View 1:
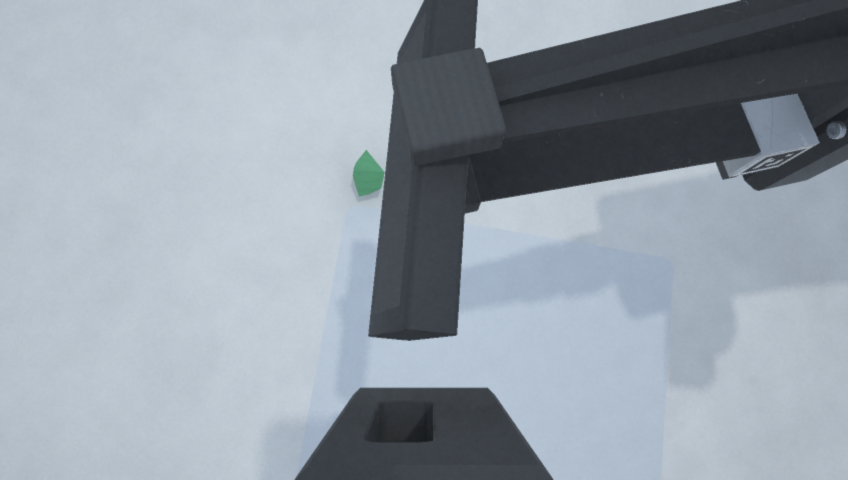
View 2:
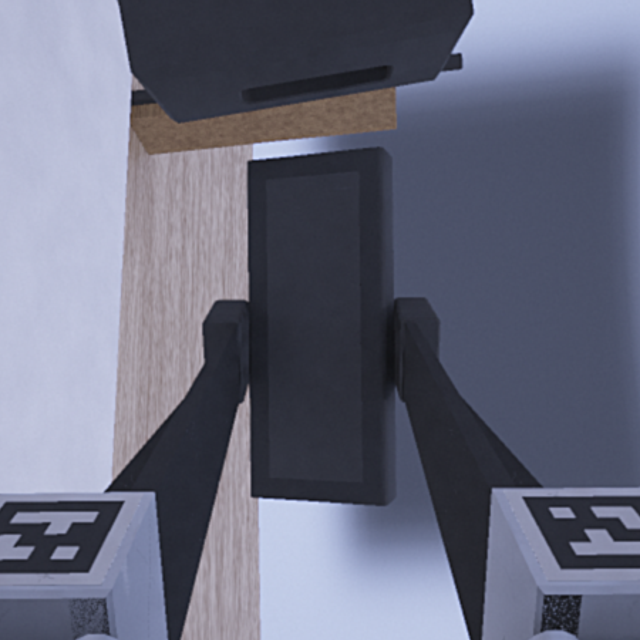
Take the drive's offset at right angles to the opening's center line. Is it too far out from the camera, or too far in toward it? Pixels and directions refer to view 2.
Too far in toward the camera, 0.8 mm.

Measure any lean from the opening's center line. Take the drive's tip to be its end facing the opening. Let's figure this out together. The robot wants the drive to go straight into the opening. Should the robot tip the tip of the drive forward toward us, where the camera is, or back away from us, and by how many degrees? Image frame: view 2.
Forward toward us, 5 degrees.

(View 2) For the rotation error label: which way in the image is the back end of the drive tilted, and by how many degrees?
Left, 8°

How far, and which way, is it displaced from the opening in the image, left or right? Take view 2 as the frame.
2.1 mm left
